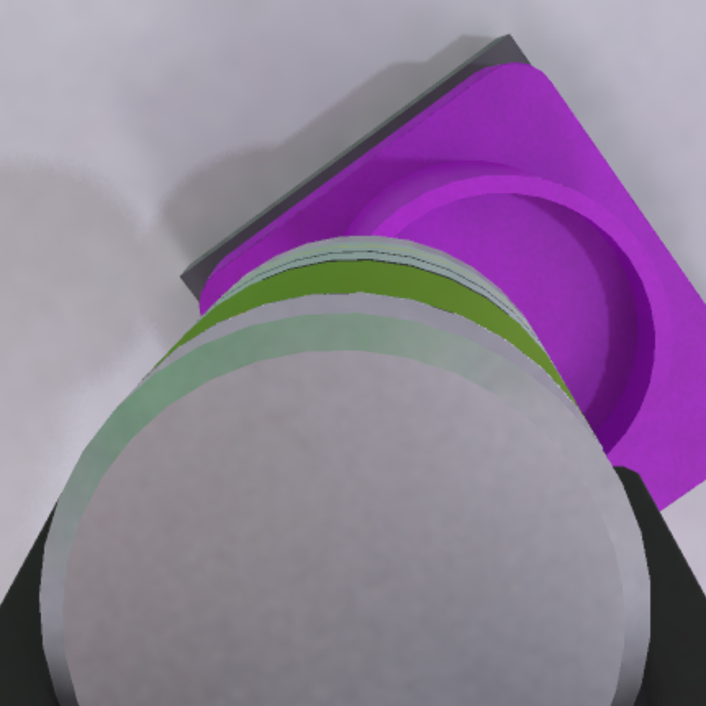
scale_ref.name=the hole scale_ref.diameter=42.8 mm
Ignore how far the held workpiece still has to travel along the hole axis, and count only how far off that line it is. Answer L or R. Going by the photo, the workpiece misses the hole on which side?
L

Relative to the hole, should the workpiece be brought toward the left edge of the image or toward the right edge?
It should be brought toward the right edge.

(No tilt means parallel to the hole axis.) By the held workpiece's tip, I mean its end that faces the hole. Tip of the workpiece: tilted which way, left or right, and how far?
3° to the right

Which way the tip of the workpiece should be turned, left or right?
It should be turned to the left.

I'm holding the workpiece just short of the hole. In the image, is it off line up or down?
up
